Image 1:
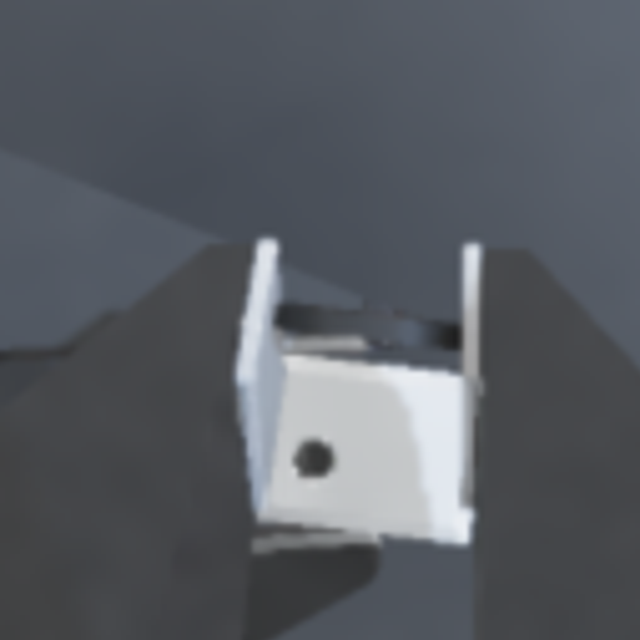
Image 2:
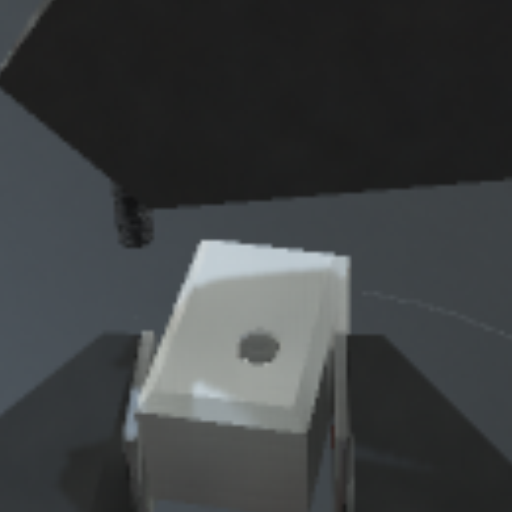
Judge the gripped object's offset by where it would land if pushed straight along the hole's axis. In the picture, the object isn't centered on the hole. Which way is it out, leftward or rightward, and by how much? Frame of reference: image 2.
Leftward, 12.2 mm
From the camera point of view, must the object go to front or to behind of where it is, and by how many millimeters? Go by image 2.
To front, 12.0 mm
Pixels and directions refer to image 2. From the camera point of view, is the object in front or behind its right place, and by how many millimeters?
Behind, 12.0 mm
